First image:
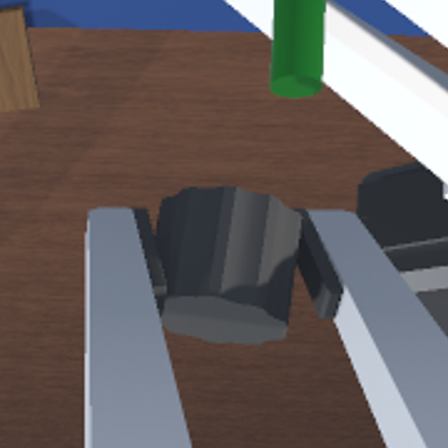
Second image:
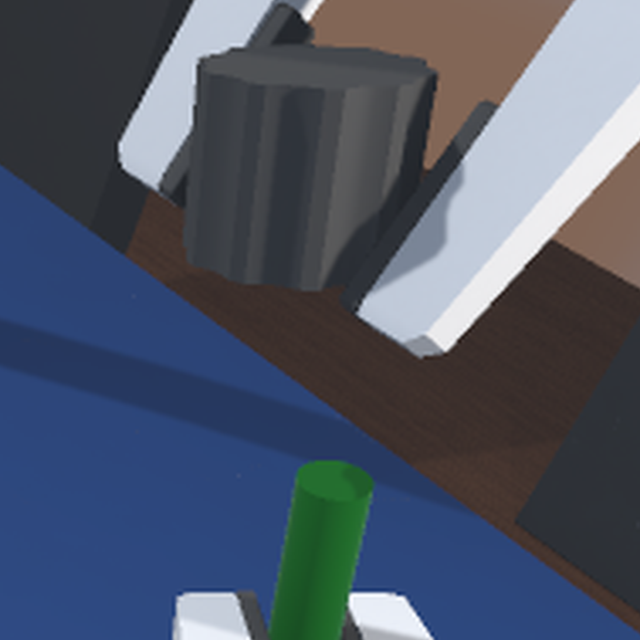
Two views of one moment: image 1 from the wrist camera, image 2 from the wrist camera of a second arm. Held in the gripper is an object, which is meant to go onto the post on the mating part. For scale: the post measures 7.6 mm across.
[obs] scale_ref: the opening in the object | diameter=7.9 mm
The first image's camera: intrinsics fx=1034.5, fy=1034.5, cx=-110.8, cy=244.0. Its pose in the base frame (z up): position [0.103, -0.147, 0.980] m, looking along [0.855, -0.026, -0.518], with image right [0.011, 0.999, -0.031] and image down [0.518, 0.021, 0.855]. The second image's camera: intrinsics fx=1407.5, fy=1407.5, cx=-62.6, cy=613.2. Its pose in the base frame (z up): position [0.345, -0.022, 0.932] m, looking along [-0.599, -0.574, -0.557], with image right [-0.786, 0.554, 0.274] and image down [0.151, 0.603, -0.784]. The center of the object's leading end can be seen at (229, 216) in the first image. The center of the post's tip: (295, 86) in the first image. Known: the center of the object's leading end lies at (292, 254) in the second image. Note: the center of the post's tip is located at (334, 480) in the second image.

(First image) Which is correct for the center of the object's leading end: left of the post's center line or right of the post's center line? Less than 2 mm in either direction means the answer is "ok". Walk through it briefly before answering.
Leading end at (229, 216), post at (295, 86)
Gap along the axis ≈ 21.5 mm
Pushed straight on, it lands at (238, 86)
Its miss has a component of 57.7 px left
Scale that way ≈ 6.86 px/mm
Offset = 57.7 / 6.86 = 8.4 mm
So: Left

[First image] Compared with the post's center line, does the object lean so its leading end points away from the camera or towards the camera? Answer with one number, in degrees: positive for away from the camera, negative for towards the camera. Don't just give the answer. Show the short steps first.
If it were straight, the object would be seen about 70° from end-on
It's seen about 66° from end-on
Its back end leans 70 - 66 = 4° towards the camera, so its leading end points away from the camera
So: +4

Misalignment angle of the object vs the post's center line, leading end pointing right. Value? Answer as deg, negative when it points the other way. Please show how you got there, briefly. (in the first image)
Leading end at (229, 216)
10 mm back along its center line: (220, 277)
If it were straight, that would be at (225, 279)
The difference has a component of 5.2 px left
At about 7.13 px/mm, that's 5.2 / 7.13 = 0.7 mm
Its back end leans asin(0.7 / 10) = 4° that way, so its leading end points right
So: +4
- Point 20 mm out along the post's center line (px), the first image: (289, 208)
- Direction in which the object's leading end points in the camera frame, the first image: [0.24, -0.91, 0.33]
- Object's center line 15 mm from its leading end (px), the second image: (313, 86)
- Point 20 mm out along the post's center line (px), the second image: (372, 293)
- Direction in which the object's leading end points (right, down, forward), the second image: [0.01, 0.85, 0.52]
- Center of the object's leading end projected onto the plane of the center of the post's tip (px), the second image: (260, 452)

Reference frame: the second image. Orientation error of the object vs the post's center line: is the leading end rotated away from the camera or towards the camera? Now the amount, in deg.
Towards, 6 degrees

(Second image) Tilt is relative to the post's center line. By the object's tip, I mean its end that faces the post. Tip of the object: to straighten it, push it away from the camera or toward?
Away
